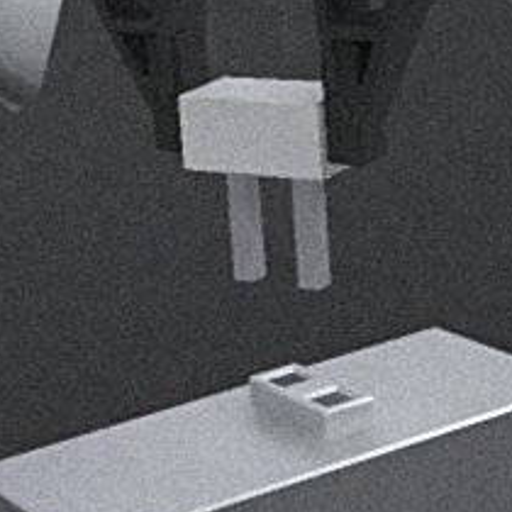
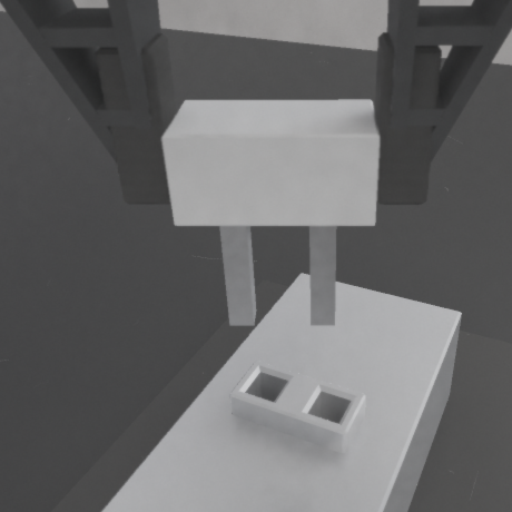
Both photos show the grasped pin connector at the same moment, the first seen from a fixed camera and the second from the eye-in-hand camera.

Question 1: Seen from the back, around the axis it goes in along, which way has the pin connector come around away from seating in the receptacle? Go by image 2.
Counterclockwise
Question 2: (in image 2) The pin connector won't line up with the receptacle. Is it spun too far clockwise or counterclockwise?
It's spun 23° too far counterclockwise.
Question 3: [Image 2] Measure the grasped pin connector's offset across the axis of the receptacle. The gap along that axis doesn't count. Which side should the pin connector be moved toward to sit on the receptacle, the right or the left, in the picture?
right
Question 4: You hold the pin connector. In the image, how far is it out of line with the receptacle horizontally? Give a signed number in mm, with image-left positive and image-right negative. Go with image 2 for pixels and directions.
+2 mm
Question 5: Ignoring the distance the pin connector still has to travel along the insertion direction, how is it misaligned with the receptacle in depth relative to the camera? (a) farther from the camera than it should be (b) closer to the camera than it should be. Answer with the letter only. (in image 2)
b
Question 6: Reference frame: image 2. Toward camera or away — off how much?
3 mm toward the camera.
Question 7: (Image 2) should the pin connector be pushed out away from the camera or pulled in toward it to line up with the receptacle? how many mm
pushed out away from the camera, 3 mm
